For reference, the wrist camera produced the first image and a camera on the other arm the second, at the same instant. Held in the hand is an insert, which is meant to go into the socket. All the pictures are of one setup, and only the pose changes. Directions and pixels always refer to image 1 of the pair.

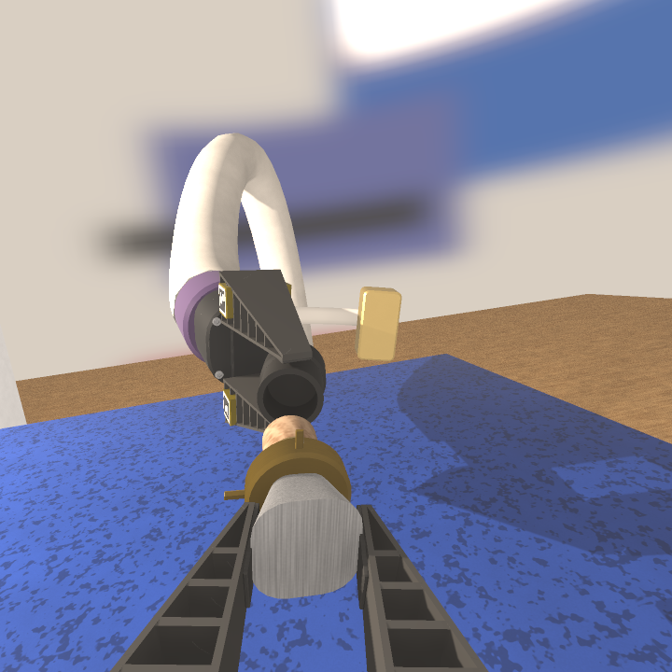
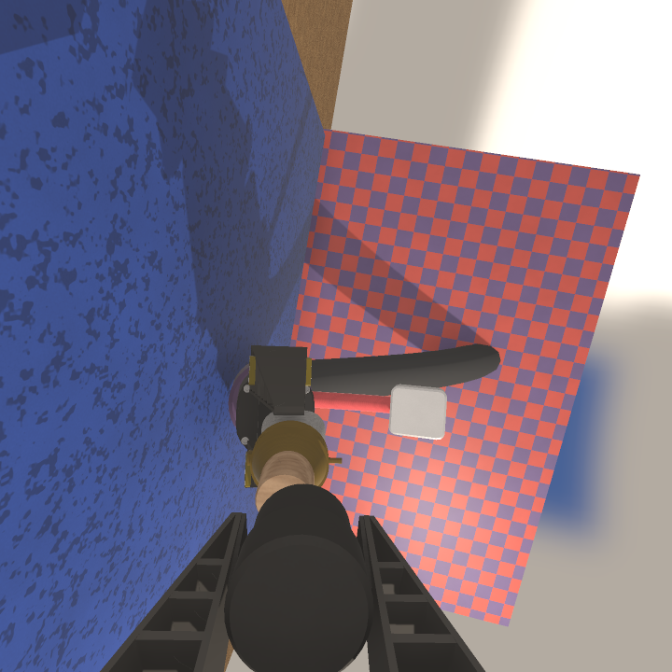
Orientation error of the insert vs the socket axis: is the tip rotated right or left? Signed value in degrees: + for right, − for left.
-9
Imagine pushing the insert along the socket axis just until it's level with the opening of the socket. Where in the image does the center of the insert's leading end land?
(292, 413)
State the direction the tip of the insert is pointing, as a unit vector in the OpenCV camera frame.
[-0.17, -0.28, 0.94]

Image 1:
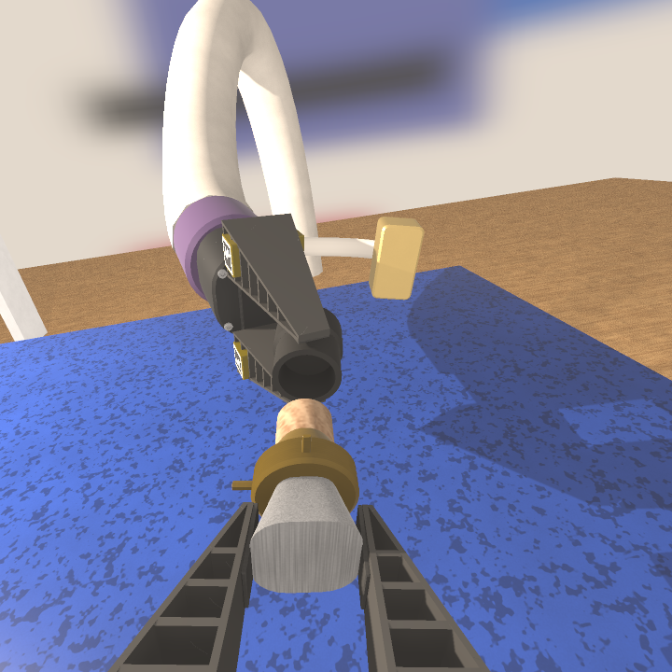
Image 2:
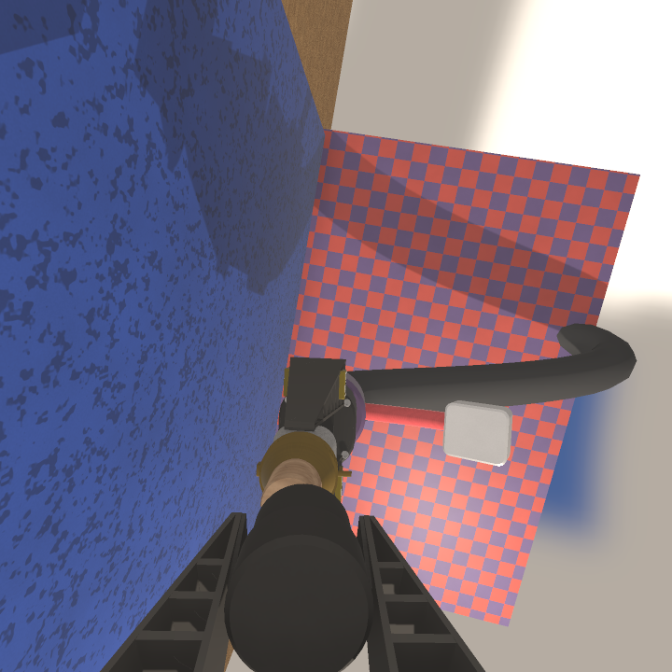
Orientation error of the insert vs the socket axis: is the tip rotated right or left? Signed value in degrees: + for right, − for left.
-2
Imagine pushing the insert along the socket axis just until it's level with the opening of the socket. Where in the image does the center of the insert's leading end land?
(306, 386)
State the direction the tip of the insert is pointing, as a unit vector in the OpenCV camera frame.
[-0.05, -0.49, 0.87]

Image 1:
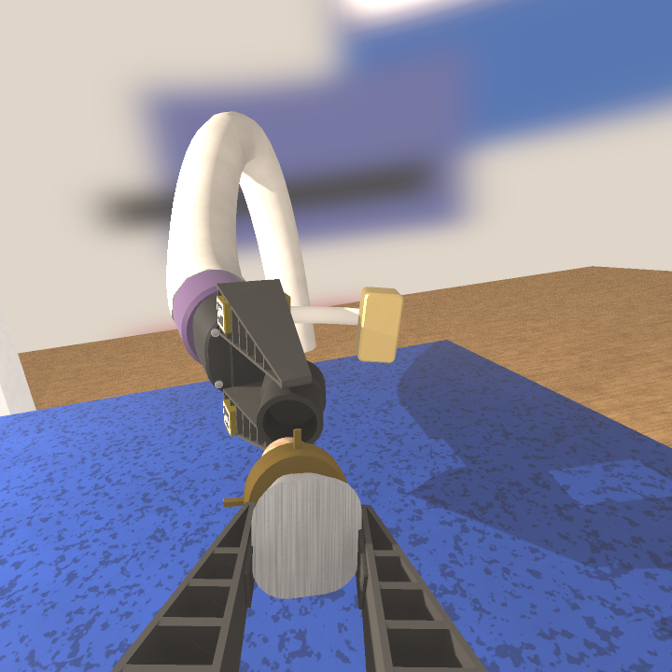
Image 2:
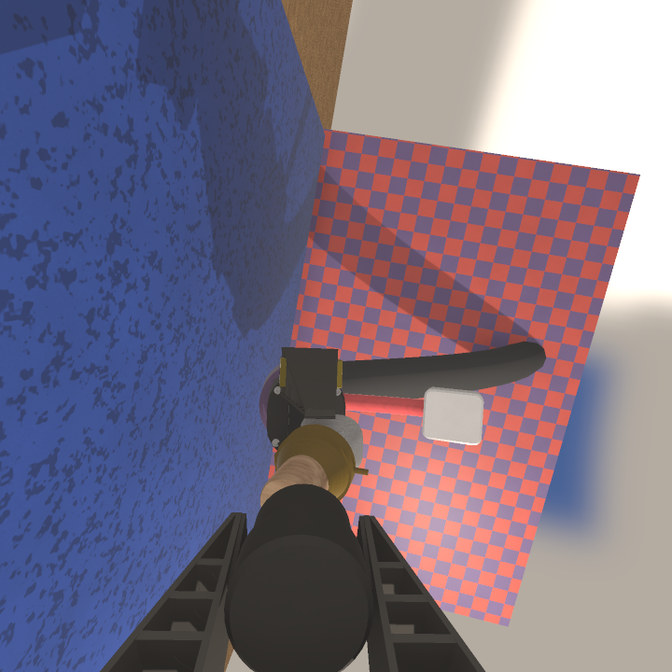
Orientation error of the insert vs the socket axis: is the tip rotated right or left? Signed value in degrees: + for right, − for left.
-8
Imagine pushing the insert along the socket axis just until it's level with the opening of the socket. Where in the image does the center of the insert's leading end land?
(289, 435)
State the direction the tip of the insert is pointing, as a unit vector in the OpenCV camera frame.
[-0.19, -0.04, 0.98]
